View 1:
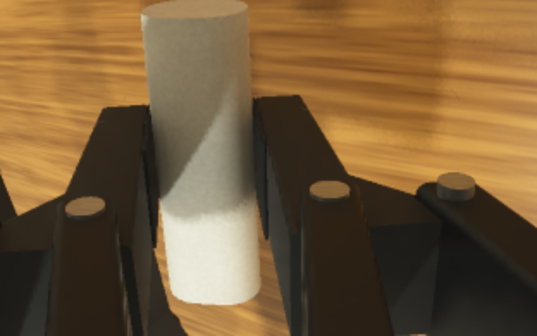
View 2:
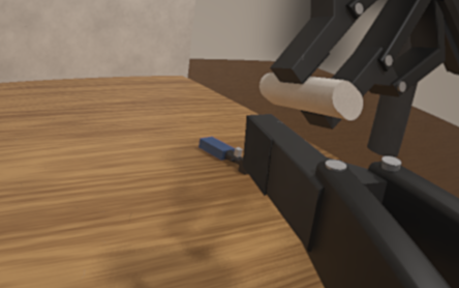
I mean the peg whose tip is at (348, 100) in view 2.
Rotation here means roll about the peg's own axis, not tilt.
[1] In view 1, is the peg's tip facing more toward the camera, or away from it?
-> Away
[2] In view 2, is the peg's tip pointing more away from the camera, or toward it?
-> Toward
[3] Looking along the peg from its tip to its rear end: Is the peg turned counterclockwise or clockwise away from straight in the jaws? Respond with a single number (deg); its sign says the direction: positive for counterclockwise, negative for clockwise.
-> 13
